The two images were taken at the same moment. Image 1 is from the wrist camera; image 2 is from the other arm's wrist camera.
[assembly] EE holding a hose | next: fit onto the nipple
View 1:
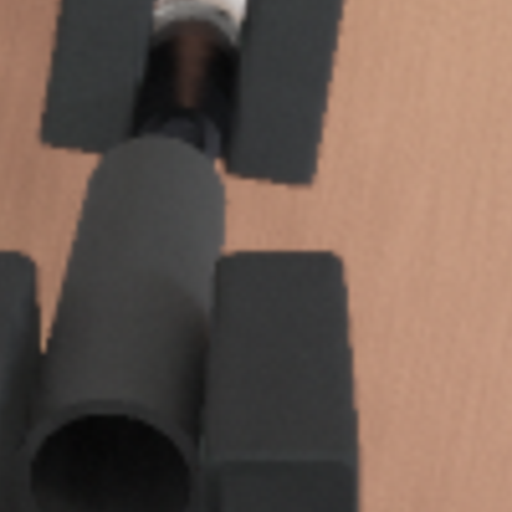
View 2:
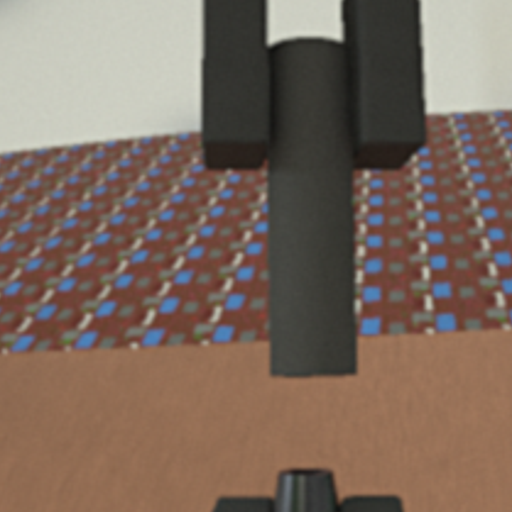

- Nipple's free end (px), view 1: (179, 144)
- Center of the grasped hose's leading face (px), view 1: (155, 200)
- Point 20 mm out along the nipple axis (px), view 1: (169, 217)
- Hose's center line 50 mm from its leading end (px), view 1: (114, 454)
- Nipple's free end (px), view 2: (305, 471)
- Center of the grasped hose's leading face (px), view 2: (313, 375)
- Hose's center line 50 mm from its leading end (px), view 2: (308, 73)
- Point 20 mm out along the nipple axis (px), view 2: (303, 348)
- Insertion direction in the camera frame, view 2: [0.02, 1.00, -0.05]
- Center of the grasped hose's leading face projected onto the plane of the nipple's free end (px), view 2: (315, 471)
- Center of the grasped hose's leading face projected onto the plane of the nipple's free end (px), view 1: (164, 145)
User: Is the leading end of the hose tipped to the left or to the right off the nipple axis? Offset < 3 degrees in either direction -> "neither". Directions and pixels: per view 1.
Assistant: neither
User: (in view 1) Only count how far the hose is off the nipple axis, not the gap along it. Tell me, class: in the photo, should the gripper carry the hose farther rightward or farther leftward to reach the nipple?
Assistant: It should carry it farther rightward.
